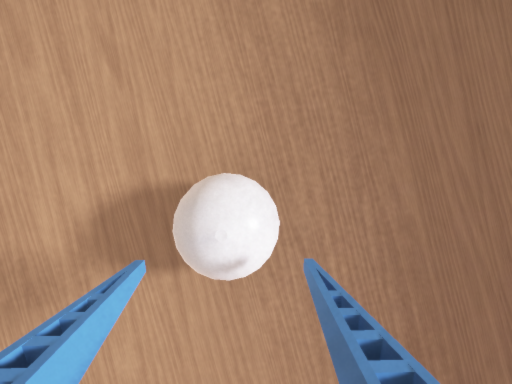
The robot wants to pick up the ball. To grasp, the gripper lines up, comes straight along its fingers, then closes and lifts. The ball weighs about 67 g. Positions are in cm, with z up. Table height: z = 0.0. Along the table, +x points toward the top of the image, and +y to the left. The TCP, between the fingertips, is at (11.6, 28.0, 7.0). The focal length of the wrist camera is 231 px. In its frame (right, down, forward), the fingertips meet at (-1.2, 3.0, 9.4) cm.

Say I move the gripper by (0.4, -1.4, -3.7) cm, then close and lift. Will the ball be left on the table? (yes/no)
yes

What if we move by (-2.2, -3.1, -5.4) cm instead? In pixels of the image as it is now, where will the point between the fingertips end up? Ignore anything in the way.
(282, 270)

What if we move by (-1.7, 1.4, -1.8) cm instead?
(200, 286)
